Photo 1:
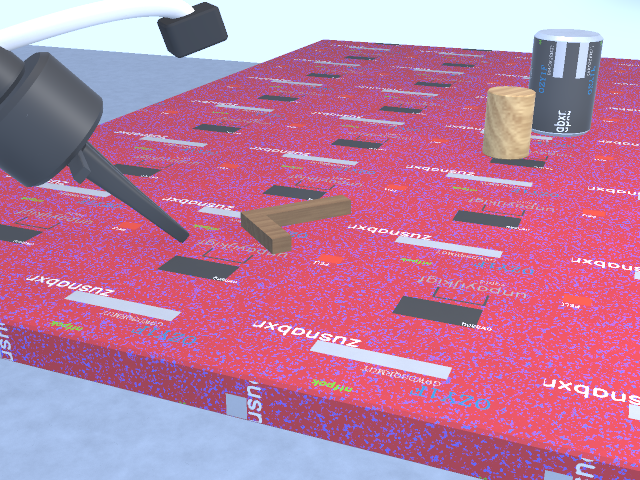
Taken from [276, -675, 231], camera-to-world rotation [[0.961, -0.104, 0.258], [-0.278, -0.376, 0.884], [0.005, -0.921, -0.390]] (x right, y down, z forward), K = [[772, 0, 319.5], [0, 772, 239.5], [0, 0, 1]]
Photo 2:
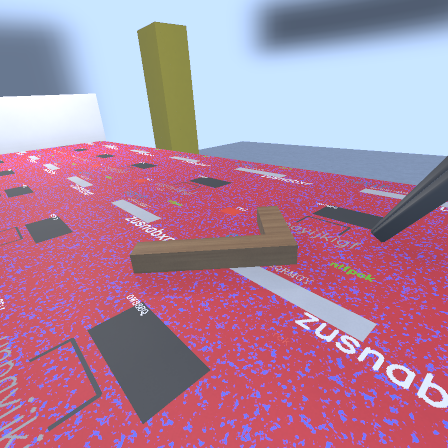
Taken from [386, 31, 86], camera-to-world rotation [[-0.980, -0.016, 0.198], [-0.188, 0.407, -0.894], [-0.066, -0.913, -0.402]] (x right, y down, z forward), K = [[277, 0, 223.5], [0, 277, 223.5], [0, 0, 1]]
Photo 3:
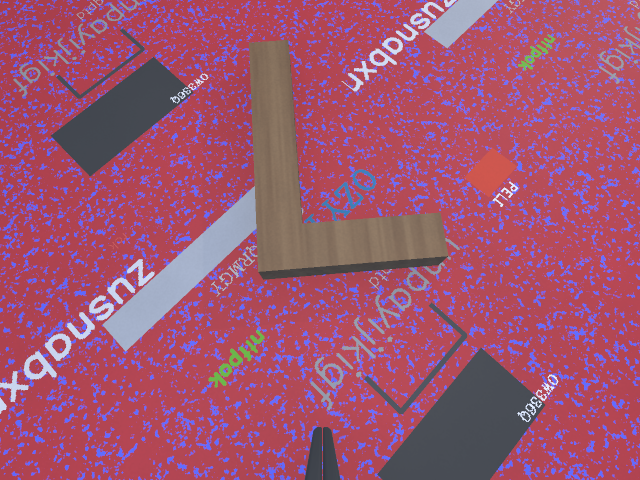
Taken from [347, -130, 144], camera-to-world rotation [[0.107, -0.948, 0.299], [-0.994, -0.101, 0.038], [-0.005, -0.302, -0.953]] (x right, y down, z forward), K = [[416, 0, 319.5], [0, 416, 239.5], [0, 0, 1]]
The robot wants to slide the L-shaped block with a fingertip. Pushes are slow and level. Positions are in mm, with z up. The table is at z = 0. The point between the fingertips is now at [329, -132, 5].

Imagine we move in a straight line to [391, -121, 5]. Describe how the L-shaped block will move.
It slides along with almost no turn.

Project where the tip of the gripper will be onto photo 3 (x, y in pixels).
[309, 237]

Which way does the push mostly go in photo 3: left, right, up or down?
up

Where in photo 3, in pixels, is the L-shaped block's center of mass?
[307, 182]

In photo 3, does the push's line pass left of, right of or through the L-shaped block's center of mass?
Through it
